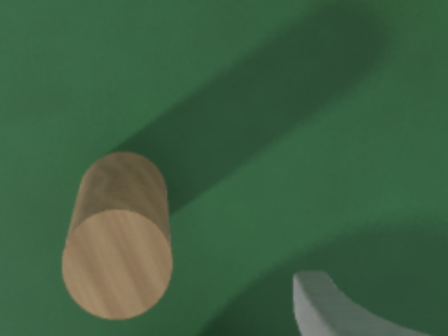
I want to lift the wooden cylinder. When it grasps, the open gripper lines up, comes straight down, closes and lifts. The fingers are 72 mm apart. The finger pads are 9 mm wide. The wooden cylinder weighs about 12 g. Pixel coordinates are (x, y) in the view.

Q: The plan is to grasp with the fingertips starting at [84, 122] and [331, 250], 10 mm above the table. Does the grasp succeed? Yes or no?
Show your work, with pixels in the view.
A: Way in: clear.
The fingers overlap it by 35 mm from their tips.
They only catch its edge, so the first finger pushes it aside.
Answer: No
